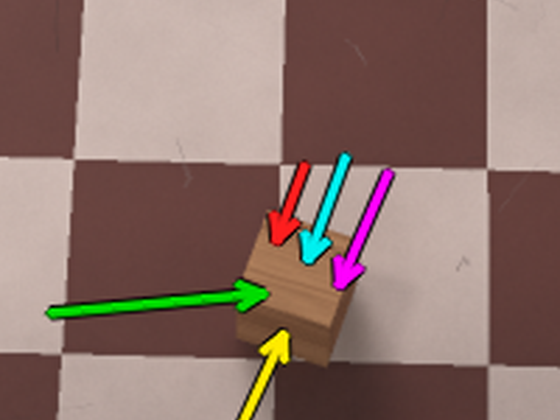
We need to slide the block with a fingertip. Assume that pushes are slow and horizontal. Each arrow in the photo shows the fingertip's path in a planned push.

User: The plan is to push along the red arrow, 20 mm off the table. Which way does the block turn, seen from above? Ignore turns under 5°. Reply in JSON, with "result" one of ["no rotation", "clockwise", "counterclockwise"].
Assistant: {"result": "counterclockwise"}
